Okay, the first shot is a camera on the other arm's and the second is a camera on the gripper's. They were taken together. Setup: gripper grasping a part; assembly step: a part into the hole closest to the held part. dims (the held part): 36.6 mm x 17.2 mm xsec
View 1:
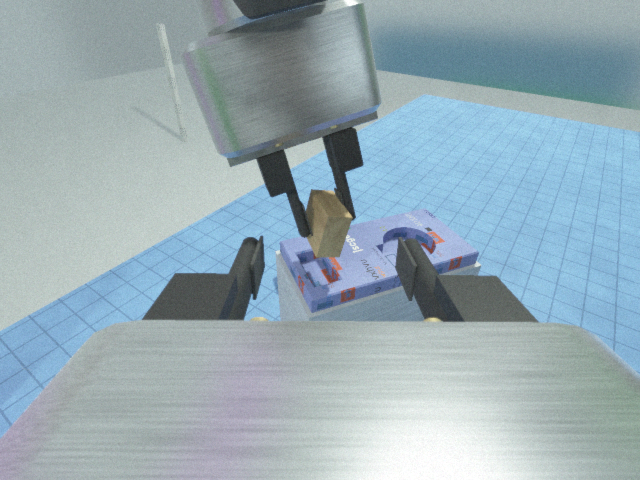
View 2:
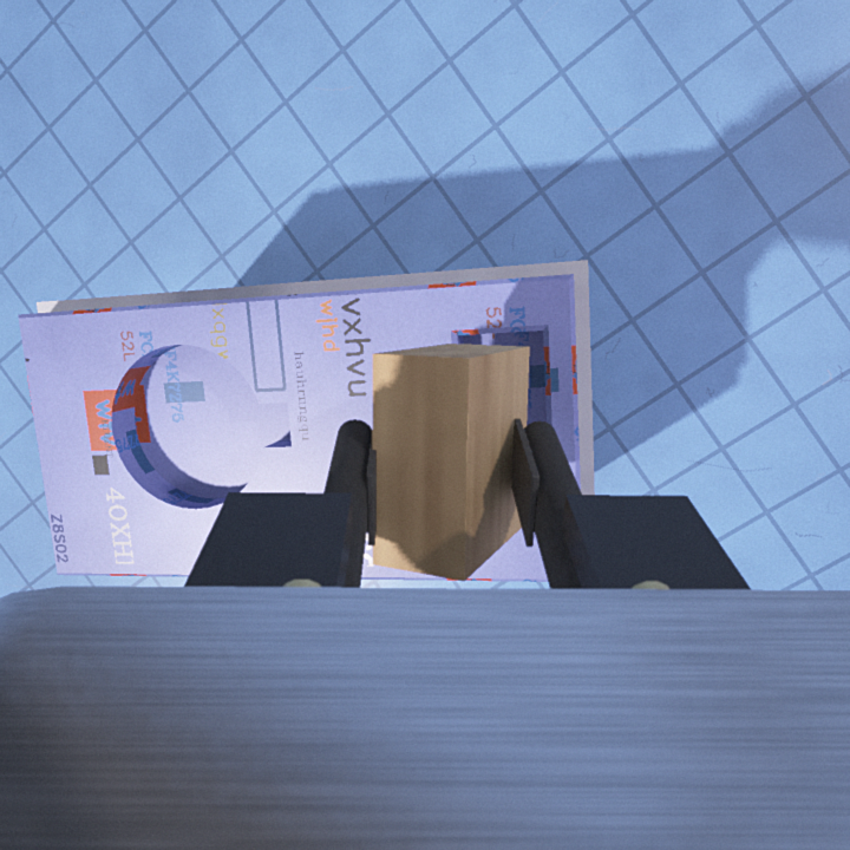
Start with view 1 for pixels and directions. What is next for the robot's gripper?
Swing the part's back end 13° left and 4° to the near side, pivoting on its leading end. Twist it 4° counterclockwise, as seen from its back end. Shift the part 1.4 mm left. Then slide it straight in.
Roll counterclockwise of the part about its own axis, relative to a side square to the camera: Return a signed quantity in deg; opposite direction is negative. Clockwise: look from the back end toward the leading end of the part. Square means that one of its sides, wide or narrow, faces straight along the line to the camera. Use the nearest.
27
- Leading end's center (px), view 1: [319, 242]
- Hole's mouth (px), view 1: [317, 265]
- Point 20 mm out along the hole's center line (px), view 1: [317, 244]
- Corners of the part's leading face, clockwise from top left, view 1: [301, 227], [322, 228], [339, 257], [316, 257]
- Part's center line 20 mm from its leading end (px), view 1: [326, 218]
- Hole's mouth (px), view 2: [503, 417]
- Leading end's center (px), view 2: [485, 434]
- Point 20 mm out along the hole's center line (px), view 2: [494, 433]
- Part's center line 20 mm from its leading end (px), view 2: [447, 453]
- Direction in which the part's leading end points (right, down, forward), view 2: [0.42, -0.15, 0.89]
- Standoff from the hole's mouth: 21.5 mm
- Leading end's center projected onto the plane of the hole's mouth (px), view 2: [496, 418]
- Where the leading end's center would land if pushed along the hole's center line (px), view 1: [319, 265]
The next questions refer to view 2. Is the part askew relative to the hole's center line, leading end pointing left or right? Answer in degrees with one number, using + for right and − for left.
13
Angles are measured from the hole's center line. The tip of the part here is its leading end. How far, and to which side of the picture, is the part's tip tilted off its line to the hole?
13° to the right
